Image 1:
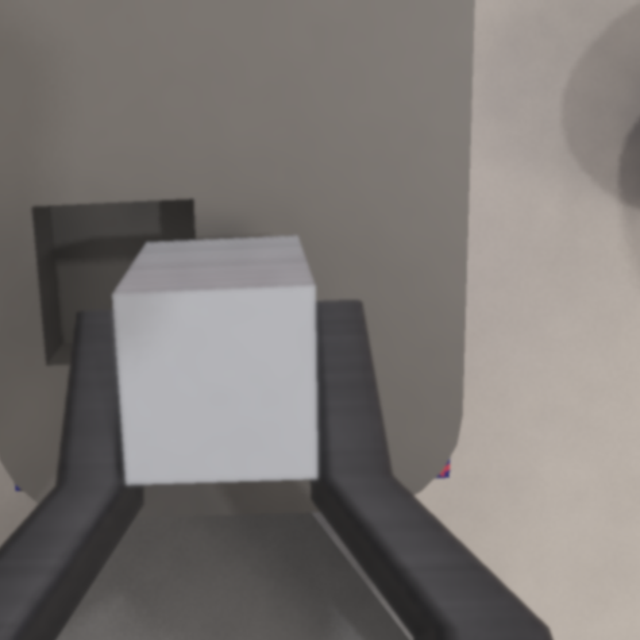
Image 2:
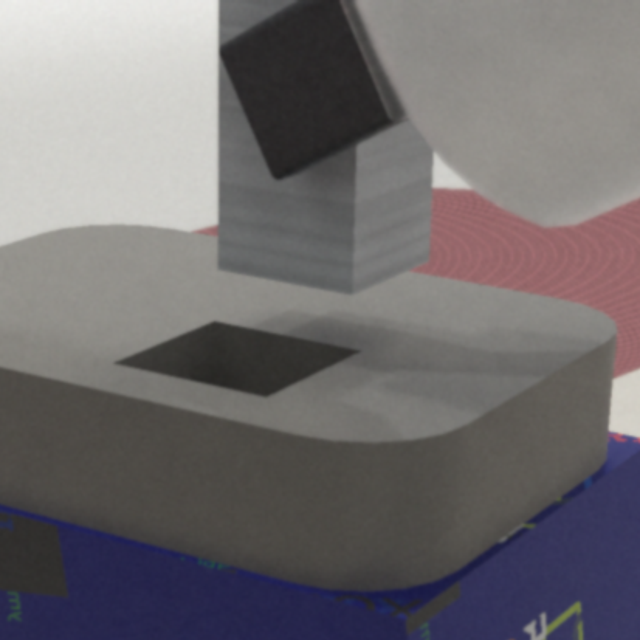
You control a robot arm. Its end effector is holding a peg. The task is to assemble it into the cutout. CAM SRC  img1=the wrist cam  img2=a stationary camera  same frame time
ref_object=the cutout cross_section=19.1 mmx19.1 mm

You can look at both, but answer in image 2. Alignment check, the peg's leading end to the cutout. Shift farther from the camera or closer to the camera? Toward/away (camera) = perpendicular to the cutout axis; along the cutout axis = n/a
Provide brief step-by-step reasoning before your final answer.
Tip at (324, 265), cutout at (239, 357)
Gap along the axis ≈ 7.5 mm
Pushed straight in, it lands at (323, 332)
Its miss has a component of 25.9 px farther from the camera
Scale that way ≈ 2.75 px/mm
Offset = 25.9 / 2.75 = 9.4 mm
=> closer
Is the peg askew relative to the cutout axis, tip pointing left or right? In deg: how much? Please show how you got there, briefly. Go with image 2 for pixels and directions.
Tip at (324, 265)
10 mm back along its center line: (327, 173)
If it were straight, that would be at (327, 173)
The difference has a component of 0.1 px left
At about 9.38 px/mm, that's 0.1 / 9.38 = 0.0 mm
Its tail end leans asin(0.0 / 10) = 0° that way
=> 0 degrees
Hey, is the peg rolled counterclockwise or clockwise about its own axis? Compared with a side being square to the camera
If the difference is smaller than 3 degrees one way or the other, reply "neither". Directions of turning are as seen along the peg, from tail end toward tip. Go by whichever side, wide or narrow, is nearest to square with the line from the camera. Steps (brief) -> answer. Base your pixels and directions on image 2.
Across its tip, its midline runs from (260, 253) to (392, 278)
Square to the camera, that would run from (247, 263) to (401, 267)
So it's rolled about 31° clockwise
=> clockwise
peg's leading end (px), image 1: (224, 314)
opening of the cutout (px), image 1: (118, 284)
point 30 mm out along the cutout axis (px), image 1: (84, 335)
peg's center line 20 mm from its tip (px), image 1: (221, 352)
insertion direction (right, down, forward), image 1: [0.05, -0.33, 0.94]
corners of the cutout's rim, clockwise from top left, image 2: (111, 363), (214, 320), (362, 350), (266, 397)
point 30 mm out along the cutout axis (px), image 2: (240, 67)
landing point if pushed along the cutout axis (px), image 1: (225, 302)
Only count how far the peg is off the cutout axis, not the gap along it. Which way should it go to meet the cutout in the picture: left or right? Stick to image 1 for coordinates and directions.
Left
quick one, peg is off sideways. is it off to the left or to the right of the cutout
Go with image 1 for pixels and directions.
to the right
